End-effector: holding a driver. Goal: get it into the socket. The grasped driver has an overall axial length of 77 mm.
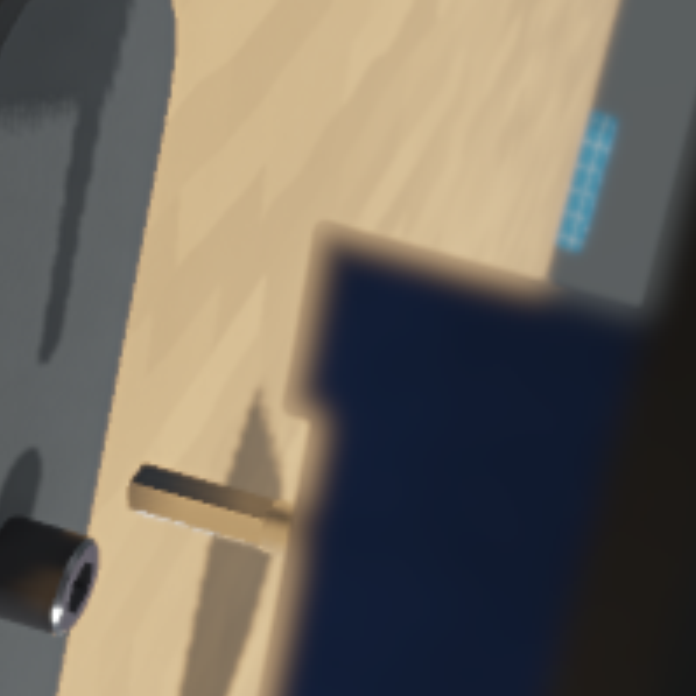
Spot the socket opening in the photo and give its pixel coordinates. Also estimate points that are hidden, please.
(80, 587)

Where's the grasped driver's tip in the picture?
(138, 487)

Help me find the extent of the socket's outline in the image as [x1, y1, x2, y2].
[67, 561, 93, 613]

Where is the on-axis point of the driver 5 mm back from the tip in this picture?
(205, 506)

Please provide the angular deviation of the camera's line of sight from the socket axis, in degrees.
74.5°

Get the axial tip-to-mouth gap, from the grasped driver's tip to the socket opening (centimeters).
0.24 cm

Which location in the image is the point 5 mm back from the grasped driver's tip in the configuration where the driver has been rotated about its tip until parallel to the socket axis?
(209, 508)

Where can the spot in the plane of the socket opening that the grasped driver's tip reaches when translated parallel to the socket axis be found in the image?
(105, 477)

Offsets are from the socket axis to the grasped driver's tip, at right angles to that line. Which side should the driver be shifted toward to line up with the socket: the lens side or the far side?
the far side

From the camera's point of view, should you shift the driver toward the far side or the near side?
The far side

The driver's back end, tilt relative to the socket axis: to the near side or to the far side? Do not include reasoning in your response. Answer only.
near side

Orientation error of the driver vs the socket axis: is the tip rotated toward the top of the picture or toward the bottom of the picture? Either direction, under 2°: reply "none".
none

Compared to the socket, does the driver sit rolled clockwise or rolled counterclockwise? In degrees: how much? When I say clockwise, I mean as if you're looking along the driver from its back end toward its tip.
Hard to tell from this view: probably between 18.0° clockwise and 12.0° counterclockwise. A closer look or another angle would help.
